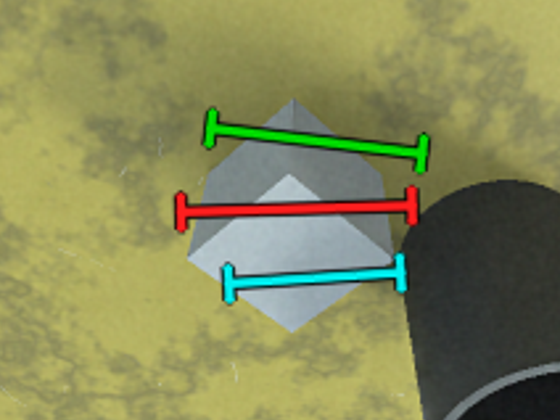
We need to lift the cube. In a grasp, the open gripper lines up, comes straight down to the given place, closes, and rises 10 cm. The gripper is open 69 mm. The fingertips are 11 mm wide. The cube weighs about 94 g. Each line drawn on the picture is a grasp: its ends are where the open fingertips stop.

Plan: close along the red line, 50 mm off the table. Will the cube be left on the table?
Yes.
